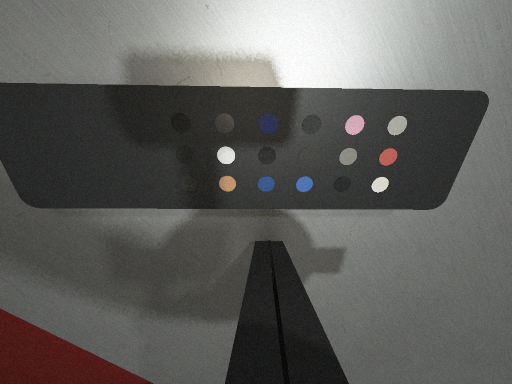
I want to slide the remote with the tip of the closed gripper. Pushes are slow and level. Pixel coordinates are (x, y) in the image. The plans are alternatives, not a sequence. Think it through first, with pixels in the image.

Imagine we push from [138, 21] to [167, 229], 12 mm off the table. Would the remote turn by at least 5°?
Center of mass: [237, 149]
Looking along the push, its line passes 34 mm right of the center of mass.
Pushing on the right turns it counterclockwise.
Answer: Yes.

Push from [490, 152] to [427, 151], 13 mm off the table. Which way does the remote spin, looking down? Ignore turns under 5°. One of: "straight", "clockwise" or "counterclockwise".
Center of mass: [237, 149]
The line of the push goes through the center of mass.
That leaves almost no lever to turn it.
Answer: straight

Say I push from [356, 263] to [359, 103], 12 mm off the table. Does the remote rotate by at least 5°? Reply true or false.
Center of mass: [237, 149]
Looking along the push, its line passes 51 mm right of the center of mass.
Pushing on the right turns it counterclockwise.
Answer: true

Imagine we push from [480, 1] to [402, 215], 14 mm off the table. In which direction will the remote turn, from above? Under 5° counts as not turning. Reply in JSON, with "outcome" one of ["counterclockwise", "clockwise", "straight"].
Center of mass: [237, 149]
Looking along the push, its line passes 79 mm left of the center of mass.
Pushing on the left turns it clockwise.
Answer: {"outcome": "clockwise"}

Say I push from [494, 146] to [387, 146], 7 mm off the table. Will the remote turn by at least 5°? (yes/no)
Center of mass: [237, 149]
The line of the push goes through the center of mass.
That leaves almost no lever to turn it.
Answer: no
